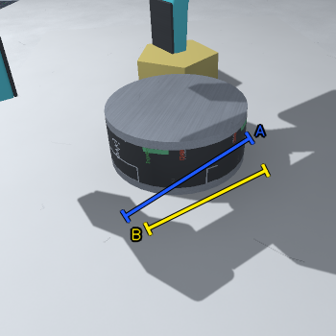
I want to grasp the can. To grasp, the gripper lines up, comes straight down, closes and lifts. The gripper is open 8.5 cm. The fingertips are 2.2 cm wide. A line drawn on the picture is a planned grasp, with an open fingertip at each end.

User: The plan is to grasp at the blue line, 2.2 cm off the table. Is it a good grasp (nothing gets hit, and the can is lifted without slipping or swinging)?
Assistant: No.
